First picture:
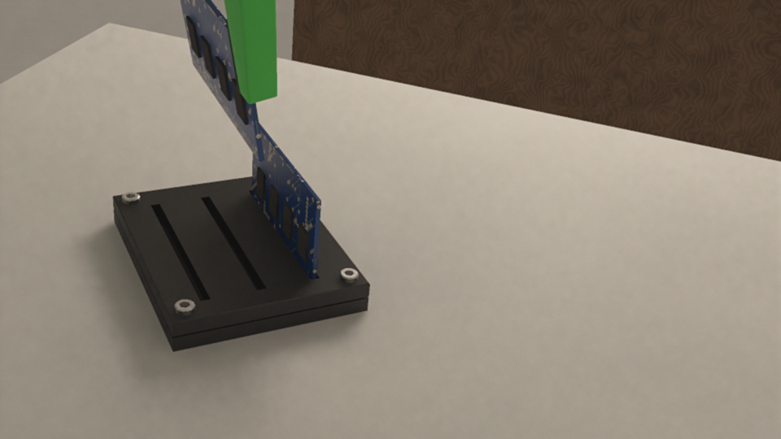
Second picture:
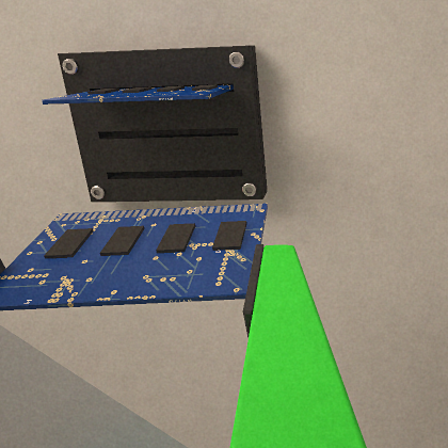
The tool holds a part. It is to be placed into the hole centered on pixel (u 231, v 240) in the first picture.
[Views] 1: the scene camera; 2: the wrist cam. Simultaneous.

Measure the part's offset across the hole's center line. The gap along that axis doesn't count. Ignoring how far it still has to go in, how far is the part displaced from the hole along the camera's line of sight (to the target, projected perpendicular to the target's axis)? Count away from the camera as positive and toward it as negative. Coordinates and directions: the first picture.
-26.3 mm

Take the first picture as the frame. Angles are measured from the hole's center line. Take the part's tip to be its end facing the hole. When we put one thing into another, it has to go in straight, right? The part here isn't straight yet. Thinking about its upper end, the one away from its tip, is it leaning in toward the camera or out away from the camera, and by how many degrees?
In toward the camera, 7 degrees.

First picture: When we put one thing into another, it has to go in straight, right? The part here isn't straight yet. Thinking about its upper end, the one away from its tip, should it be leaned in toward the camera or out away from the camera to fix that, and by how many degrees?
Out away from the camera, 7 degrees.

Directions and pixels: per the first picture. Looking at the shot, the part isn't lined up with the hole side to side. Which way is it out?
Left

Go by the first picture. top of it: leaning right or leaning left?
left

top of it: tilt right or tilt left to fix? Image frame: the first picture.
right

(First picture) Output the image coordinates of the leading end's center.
[226, 109]

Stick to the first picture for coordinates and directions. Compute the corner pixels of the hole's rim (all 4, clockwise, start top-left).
[200, 197], [209, 196], [266, 288], [256, 290]

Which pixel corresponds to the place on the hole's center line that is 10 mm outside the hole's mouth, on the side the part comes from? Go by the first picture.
[231, 215]

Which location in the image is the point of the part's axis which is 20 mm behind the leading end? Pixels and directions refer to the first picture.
[215, 49]

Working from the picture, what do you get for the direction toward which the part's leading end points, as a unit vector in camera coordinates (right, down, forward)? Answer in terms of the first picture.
[0.05, 0.78, 0.63]

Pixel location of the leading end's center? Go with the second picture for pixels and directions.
[164, 210]

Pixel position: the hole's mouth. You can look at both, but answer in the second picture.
[167, 133]

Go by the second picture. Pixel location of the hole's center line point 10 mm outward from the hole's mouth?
[157, 138]

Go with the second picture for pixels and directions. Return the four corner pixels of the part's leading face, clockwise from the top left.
[63, 213], [263, 203], [264, 207], [65, 217]

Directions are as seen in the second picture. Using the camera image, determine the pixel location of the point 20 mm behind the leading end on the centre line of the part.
[138, 254]

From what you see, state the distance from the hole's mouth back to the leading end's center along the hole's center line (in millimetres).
62.6

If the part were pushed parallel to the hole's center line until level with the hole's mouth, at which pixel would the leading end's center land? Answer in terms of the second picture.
[224, 154]

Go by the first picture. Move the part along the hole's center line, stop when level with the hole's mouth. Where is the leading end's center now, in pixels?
[224, 282]
